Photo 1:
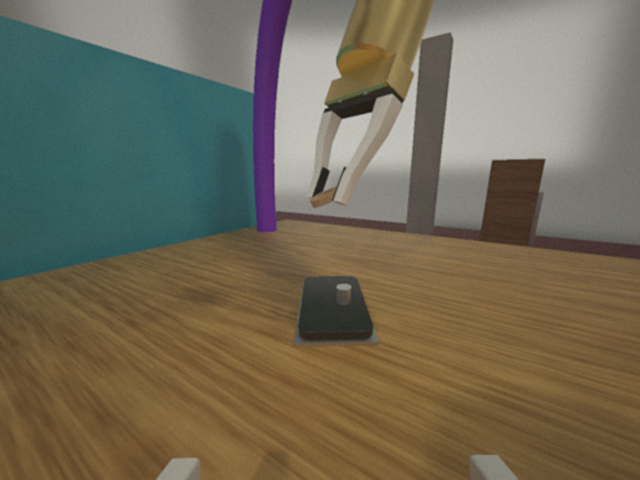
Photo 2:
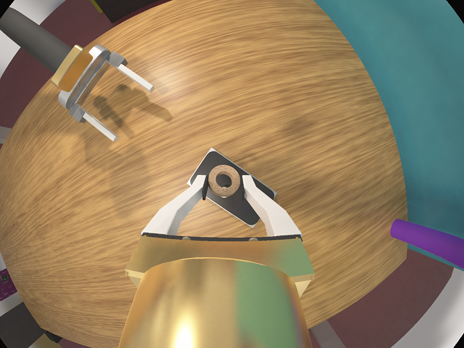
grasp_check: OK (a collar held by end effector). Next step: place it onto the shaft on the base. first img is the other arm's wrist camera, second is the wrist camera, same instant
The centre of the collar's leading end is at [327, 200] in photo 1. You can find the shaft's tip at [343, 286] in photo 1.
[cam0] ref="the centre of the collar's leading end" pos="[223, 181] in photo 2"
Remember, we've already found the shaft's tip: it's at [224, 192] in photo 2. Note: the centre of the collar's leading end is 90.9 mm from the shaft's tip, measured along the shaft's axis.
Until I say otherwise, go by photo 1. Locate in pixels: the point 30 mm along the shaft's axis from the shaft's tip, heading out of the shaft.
[344, 259]
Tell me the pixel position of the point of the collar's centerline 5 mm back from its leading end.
[325, 195]
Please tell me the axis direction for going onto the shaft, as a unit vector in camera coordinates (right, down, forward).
[0.00, 0.96, 0.28]
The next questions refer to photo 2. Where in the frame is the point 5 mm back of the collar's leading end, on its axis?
[224, 180]
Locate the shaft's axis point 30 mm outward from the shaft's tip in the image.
[223, 194]
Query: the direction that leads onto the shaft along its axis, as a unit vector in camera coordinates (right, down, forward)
[-0.02, -0.02, 1.00]
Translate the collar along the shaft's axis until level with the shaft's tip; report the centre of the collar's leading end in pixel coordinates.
[224, 179]
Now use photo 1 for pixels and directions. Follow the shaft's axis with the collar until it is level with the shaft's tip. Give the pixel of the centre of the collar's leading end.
[328, 291]
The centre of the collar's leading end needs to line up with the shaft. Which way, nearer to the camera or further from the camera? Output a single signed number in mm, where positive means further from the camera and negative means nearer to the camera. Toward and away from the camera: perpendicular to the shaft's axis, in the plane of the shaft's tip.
+11.4
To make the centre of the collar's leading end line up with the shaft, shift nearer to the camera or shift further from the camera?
further
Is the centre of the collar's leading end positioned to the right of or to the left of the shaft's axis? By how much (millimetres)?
left, 16.0 mm
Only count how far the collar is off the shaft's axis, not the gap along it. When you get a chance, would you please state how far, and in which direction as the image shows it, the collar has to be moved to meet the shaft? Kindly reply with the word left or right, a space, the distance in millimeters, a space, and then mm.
right 16.0 mm
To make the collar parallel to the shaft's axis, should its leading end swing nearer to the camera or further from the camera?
nearer
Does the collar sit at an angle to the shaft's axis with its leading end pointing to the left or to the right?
right
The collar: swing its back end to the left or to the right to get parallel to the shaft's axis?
right
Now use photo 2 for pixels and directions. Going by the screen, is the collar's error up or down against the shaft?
The error is up on the screen.
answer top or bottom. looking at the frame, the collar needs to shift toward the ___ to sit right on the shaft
bottom
